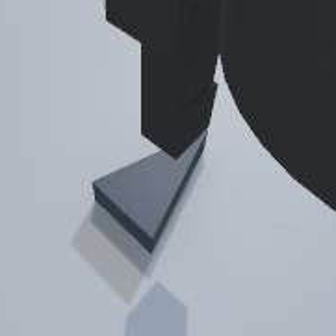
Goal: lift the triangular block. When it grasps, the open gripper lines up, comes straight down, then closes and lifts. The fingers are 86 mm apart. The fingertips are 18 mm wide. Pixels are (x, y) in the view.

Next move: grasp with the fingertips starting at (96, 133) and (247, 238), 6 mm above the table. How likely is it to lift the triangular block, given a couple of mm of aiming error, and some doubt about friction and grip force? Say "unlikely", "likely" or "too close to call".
likely
